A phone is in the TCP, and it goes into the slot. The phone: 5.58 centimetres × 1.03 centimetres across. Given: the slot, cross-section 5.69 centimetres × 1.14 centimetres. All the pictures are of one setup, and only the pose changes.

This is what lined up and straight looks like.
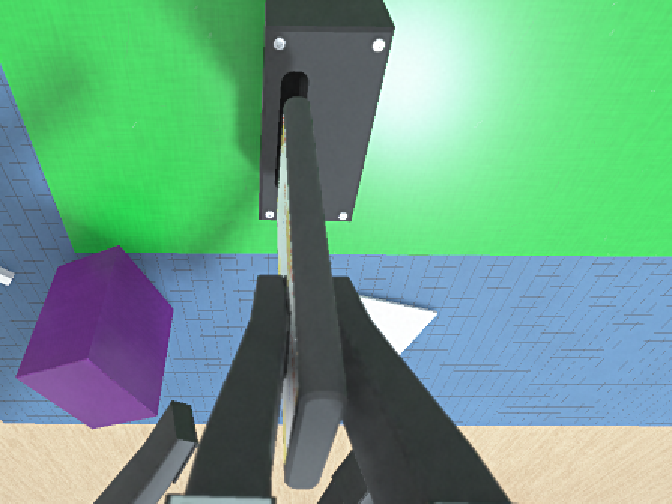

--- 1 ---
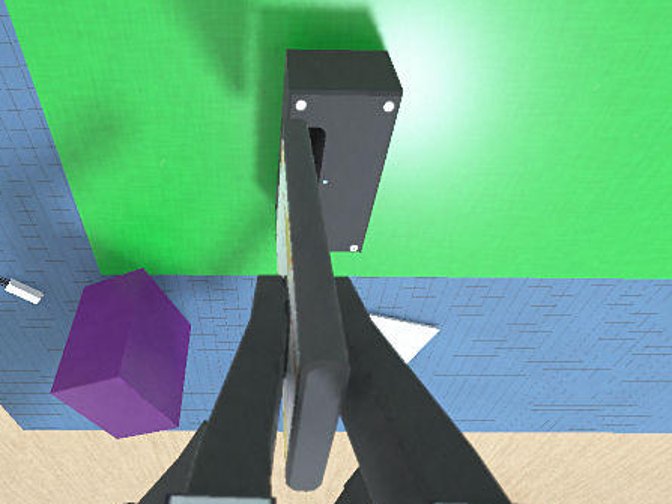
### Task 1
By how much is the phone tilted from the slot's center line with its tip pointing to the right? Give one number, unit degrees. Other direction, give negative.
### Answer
-1
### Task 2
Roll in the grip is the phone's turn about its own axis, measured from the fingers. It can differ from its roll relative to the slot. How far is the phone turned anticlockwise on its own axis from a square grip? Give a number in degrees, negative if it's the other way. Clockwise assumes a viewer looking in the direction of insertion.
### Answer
0
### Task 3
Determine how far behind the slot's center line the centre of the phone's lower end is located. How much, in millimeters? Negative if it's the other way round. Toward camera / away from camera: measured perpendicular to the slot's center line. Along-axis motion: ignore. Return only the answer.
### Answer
-18.1
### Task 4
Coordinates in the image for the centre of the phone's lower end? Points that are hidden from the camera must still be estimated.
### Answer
[290, 181]
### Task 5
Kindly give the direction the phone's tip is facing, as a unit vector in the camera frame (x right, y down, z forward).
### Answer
[0.03, -0.70, 0.72]

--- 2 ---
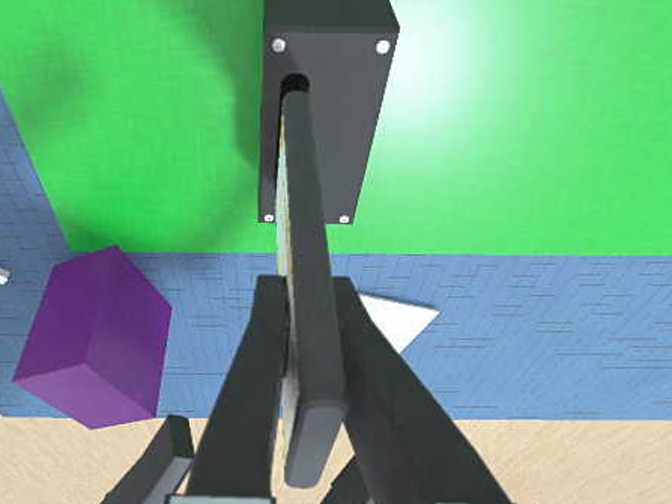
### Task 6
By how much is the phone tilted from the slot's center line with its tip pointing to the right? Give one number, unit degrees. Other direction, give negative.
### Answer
0
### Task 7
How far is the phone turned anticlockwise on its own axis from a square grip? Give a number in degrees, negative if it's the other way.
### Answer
0
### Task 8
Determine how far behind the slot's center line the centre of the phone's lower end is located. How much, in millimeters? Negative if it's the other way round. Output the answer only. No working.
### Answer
-0.2
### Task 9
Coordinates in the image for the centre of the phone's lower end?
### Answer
[290, 155]
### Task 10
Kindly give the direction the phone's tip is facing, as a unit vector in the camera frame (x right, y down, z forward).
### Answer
[0.02, -0.80, 0.60]

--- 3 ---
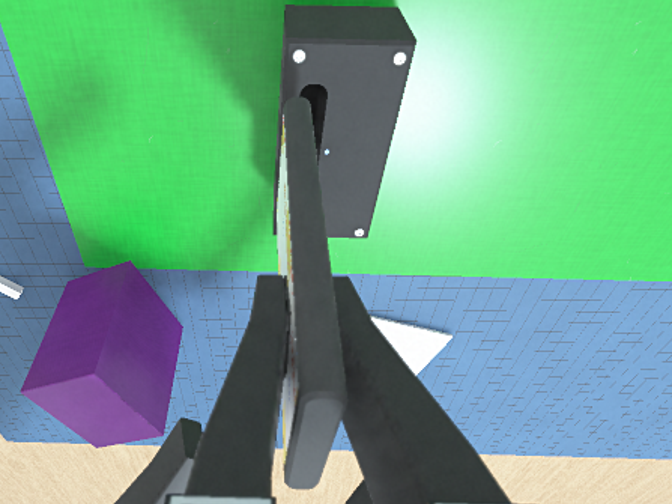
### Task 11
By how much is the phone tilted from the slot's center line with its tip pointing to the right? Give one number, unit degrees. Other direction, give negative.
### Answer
-1
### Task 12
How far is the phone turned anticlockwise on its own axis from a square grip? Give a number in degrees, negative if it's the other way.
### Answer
0
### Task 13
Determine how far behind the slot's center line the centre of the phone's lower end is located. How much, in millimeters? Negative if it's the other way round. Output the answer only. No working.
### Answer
-2.7
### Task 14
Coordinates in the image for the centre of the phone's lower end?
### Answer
[291, 161]
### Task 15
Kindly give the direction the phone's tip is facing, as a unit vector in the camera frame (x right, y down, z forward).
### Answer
[0.03, -0.78, 0.63]

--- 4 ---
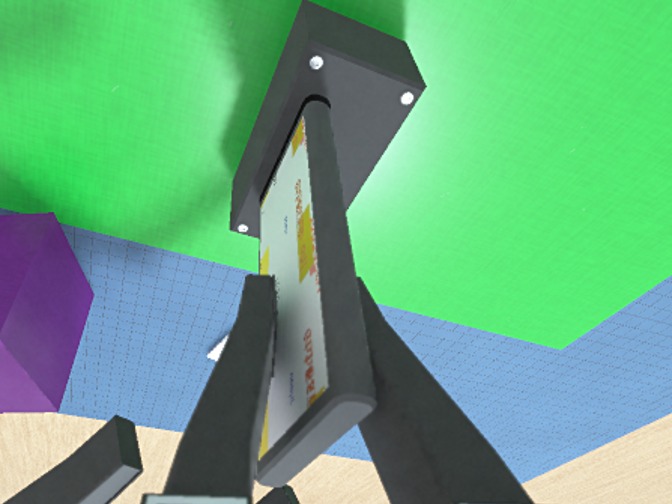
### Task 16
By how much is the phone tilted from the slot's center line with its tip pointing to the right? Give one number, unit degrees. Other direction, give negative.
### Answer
0
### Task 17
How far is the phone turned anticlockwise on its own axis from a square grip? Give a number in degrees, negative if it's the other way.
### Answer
-19
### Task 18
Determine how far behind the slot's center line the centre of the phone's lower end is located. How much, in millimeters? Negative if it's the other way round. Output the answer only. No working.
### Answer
0.1
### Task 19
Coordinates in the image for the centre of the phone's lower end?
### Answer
[291, 162]
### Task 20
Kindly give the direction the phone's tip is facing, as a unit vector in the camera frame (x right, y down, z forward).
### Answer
[0.04, -0.78, 0.63]

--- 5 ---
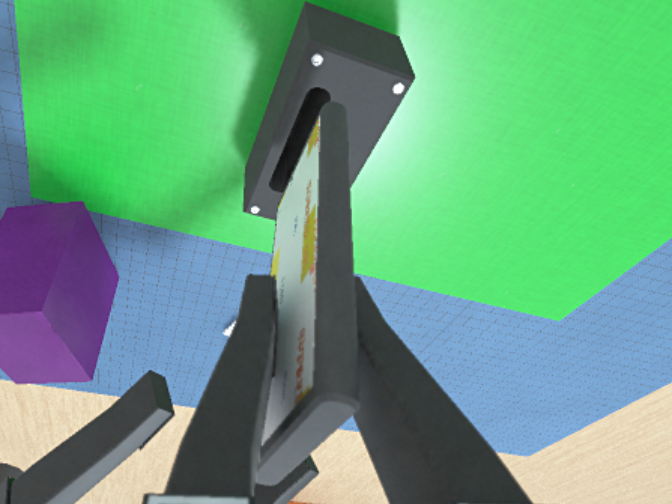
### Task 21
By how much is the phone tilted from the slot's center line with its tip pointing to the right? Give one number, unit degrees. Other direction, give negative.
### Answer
4
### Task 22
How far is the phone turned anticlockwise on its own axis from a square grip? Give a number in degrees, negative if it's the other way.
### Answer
-17
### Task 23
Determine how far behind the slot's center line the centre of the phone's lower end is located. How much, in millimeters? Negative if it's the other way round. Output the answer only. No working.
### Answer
-9.7
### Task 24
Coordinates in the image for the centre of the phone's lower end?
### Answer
[309, 162]
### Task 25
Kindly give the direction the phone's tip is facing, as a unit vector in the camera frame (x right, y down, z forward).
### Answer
[0.12, -0.77, 0.63]
